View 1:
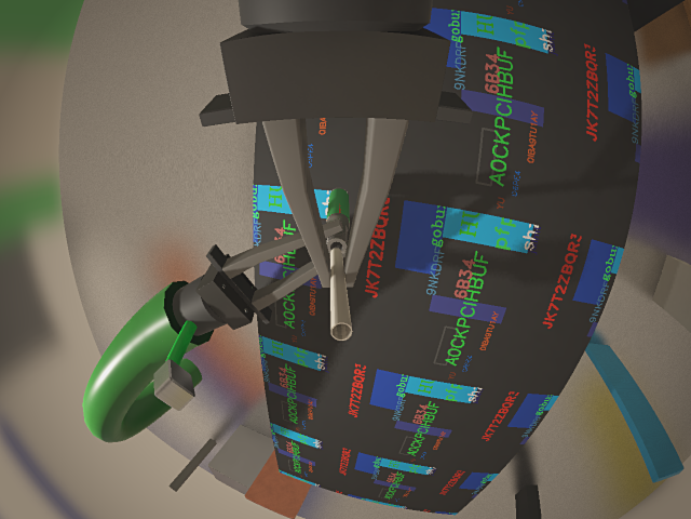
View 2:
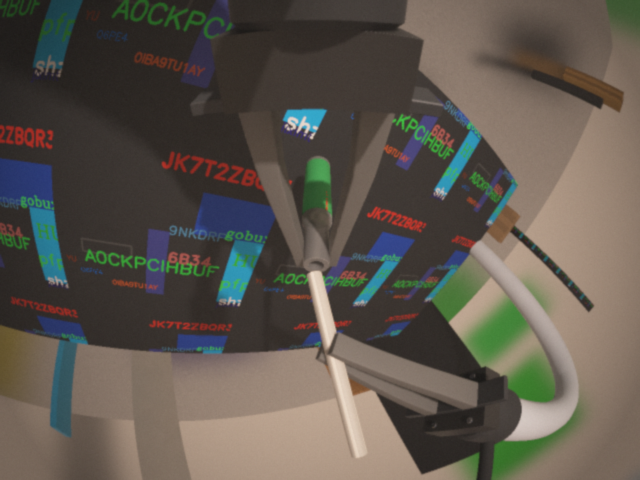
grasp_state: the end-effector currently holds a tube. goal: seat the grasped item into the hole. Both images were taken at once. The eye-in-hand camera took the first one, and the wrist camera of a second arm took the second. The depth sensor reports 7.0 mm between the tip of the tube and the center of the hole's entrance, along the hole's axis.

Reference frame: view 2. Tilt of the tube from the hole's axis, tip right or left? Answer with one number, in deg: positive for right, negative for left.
-13
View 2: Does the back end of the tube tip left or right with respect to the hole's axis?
Right
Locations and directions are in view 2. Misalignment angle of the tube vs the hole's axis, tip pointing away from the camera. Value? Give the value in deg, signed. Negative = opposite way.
-10
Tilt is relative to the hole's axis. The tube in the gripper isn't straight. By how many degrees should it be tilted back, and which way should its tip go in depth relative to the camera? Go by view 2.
10°, tip away from the camera
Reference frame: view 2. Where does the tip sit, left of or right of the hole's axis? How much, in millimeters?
1.2 mm left
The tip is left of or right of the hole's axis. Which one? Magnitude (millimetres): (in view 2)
1.2 mm left
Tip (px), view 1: x=336, y=253
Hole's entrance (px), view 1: x=336, y=247
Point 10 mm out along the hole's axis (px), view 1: x=336, y=253
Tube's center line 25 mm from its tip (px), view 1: x=336, y=263
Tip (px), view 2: x=314, y=274
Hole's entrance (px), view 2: x=316, y=265
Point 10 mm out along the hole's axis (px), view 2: x=315, y=278
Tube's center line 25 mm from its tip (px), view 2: x=323, y=311
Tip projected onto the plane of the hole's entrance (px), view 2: x=314, y=265
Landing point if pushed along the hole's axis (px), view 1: x=336, y=248
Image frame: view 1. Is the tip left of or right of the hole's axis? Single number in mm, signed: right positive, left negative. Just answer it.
-0.1
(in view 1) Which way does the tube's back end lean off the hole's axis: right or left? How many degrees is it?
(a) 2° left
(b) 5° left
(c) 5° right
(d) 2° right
d
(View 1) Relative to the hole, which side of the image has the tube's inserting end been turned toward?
Left
